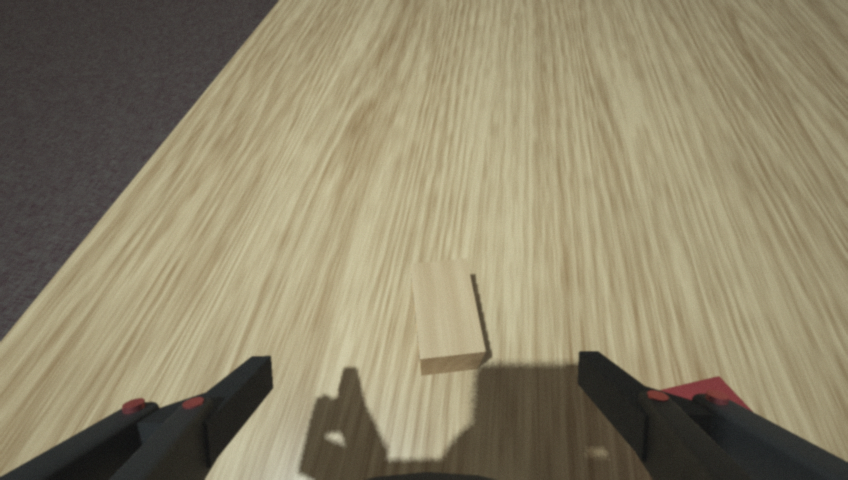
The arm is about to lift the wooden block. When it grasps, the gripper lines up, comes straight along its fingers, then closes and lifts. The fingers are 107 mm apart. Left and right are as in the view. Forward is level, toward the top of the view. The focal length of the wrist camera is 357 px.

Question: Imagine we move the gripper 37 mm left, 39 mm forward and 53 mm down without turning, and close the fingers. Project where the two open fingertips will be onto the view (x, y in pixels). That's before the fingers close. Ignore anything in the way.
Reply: [255, 320] and [455, 318]

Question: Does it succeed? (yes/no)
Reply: no
